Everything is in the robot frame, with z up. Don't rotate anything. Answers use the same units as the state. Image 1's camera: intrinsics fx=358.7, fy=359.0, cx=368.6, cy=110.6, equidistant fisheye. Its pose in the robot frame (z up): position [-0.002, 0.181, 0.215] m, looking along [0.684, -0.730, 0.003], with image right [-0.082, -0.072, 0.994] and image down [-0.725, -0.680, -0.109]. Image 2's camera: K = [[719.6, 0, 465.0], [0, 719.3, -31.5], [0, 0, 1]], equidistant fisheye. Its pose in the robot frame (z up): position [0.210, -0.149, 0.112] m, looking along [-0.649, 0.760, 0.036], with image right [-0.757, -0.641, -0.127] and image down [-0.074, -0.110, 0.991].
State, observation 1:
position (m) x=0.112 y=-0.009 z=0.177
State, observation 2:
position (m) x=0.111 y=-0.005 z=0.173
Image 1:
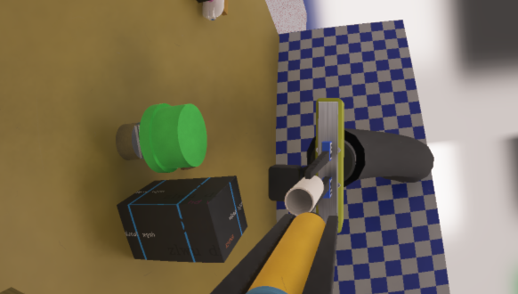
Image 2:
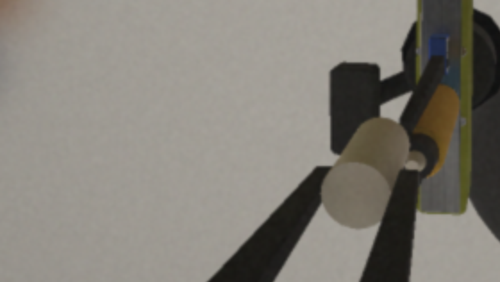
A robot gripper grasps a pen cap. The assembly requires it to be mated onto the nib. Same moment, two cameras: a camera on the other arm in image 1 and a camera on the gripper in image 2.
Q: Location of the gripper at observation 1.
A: x=0.112 y=-0.009 z=0.177
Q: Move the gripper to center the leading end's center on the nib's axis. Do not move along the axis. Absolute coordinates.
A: x=0.104 y=-0.011 z=0.180
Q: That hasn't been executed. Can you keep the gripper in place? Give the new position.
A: x=0.111 y=-0.005 z=0.173
